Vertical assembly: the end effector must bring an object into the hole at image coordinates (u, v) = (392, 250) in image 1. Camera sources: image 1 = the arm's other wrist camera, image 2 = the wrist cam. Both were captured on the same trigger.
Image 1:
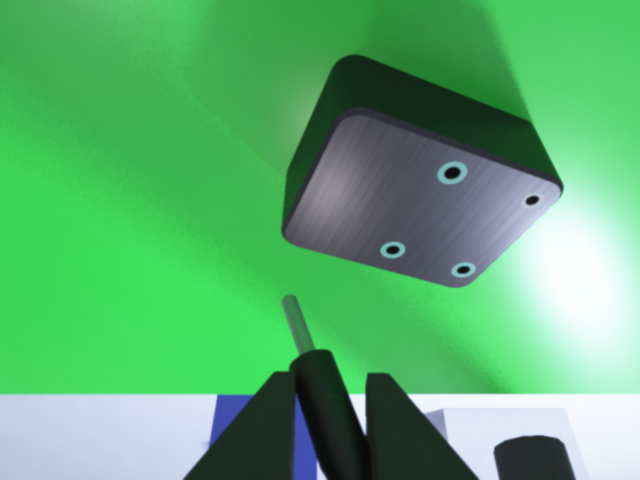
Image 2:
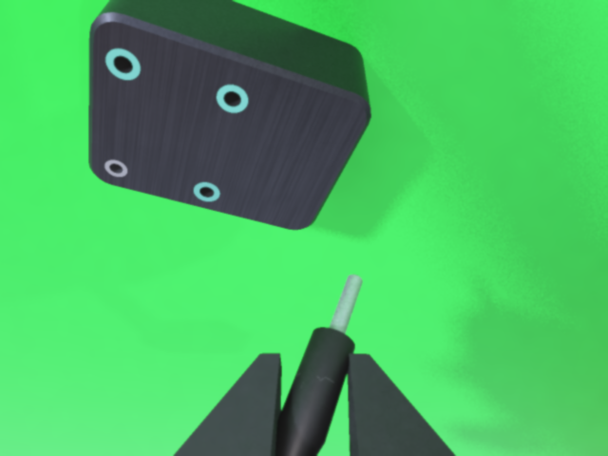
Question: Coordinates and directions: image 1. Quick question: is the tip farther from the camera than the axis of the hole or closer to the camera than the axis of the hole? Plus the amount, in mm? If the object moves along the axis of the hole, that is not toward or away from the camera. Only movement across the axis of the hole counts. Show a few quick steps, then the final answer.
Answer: Image 1: tip at x=287, y=298, hole at x=392, y=250
Image 2: tip at x=355, y=277, hole at x=232, y=99
Let g be the gap along the axis, d the offset away from image 1's camera, and s the offset to the right in image 1
s ≈ -29.8 mm
In image 1 it looks 8.6 mm out along the axis: 0.76 g + 0.65 d + 0.08 s = 8.6
In image 2 it looks 33.6 mm out along the axis: 0.54 g - 0.77 d + 0.33 s = 33.6
Solving: g = 39.2 mm, d = -28.9 mm
Final answer: Closer, 28.9 mm
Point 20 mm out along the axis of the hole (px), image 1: x=398, y=298
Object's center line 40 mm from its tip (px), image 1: x=347, y=464
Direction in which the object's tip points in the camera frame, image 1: [-0.32, -0.69, 0.65]
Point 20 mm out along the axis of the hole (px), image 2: x=222, y=145
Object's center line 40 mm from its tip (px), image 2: x=298, y=438
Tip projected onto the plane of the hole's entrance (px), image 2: x=347, y=174
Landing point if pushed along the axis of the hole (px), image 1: x=295, y=189
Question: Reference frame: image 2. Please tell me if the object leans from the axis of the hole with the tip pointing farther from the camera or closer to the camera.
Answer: Closer
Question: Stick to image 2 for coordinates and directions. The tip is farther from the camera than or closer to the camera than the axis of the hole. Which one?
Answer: Farther
